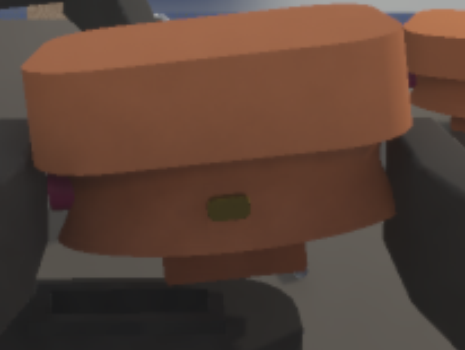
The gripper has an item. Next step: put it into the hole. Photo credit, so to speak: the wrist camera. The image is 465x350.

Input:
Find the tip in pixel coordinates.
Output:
(236, 272)

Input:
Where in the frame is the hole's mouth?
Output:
(128, 301)

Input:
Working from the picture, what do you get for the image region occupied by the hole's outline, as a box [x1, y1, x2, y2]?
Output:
[45, 288, 209, 314]

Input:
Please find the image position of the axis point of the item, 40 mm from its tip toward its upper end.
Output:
(209, 37)

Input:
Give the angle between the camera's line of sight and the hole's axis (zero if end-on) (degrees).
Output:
61°

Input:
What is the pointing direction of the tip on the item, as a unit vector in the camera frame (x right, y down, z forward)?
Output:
[0.11, 0.99, 0.10]

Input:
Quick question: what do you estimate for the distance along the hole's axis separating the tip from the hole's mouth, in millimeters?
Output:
3.0 mm

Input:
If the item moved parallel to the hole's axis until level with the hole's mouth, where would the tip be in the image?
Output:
(235, 289)

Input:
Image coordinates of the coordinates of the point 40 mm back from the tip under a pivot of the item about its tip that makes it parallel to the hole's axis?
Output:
(237, 41)

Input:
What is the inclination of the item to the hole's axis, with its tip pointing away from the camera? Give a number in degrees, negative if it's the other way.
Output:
-6

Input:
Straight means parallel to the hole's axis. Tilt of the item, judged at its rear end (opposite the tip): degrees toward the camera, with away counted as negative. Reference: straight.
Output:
-6°

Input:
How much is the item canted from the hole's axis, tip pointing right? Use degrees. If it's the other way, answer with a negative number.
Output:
+6

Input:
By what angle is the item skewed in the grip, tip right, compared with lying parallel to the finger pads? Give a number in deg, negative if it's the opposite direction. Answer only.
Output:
+6

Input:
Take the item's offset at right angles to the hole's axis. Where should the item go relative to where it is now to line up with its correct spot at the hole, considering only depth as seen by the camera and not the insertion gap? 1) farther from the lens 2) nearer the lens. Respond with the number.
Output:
2

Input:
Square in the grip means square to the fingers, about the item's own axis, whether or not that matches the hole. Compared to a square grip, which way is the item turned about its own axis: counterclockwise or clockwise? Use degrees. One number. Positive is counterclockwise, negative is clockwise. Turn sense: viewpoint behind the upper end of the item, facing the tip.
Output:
0
